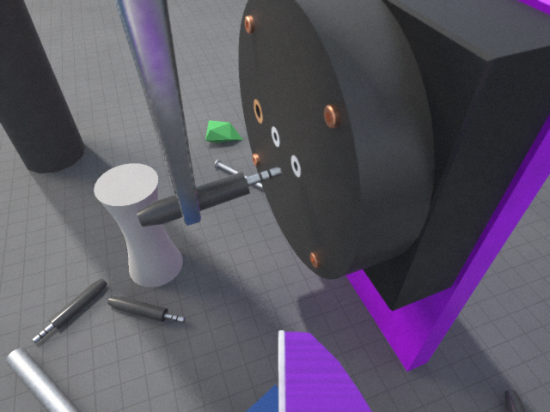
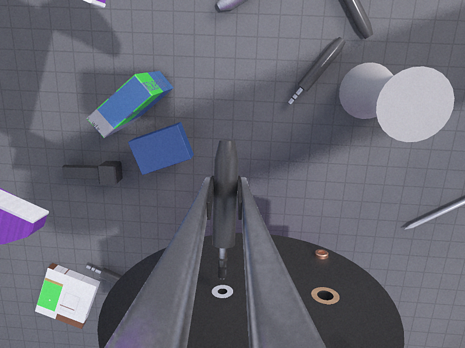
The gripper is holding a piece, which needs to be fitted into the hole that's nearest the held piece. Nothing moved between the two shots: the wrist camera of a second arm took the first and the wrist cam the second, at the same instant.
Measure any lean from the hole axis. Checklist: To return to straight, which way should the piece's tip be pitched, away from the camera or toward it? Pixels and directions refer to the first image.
The tip should be pitched 6° away from the camera.

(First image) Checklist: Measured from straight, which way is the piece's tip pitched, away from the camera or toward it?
The tip is pitched 6° toward the camera.

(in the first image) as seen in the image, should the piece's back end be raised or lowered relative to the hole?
it should be raised.
